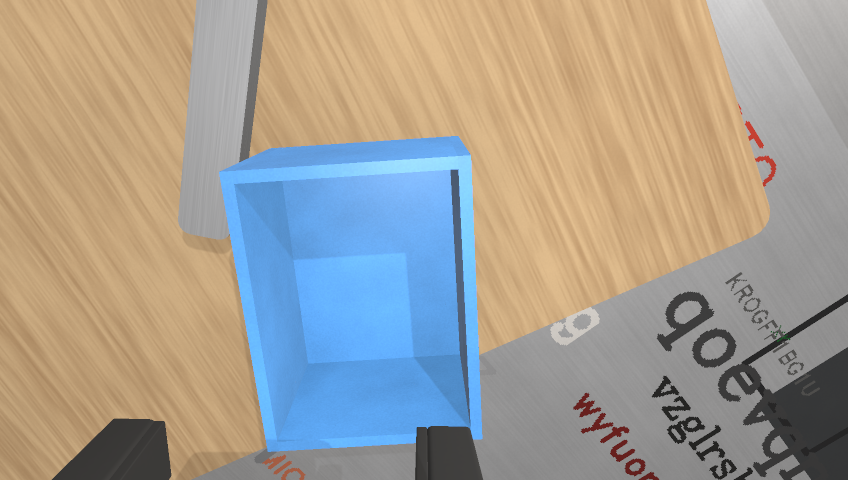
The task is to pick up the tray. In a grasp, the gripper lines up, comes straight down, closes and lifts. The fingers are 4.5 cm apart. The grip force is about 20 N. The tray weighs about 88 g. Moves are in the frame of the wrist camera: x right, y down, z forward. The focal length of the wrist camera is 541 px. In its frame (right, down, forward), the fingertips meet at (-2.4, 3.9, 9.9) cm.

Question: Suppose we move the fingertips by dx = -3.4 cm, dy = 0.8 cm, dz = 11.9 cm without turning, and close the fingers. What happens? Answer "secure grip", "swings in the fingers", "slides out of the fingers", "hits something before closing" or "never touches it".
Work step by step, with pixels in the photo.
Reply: Open fingertips: (224, 355) and (336, 358)
Their height above the table: 2.6 cm
Way in: clear.
The fingers overlap it by 3.2 cm from their tips.
Width at the pads: 0.4 cm
Once gripped, the pads press on it head-on.
Weight: about 88 g
Center of mass: (370, 278), 4.7 cm horizontally from the middle of where it's gripped
The pads can hold that.
Answer: secure grip

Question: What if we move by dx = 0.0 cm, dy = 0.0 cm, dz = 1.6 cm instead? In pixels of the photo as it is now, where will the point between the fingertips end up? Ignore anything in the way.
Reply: (311, 420)

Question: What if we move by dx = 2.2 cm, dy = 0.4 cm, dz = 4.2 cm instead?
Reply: (418, 404)
